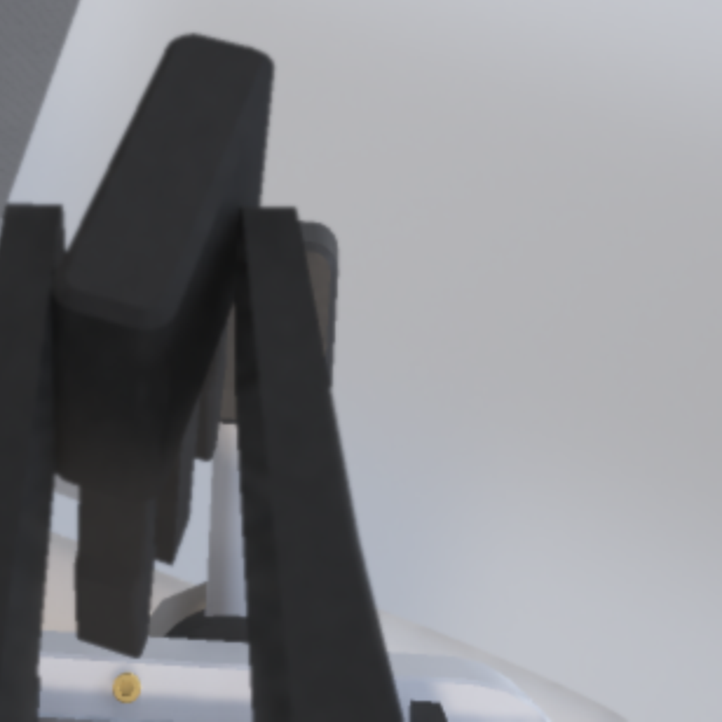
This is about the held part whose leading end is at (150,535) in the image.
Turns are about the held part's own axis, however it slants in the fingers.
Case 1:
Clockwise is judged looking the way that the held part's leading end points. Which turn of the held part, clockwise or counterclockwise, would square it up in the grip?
Counterclockwise
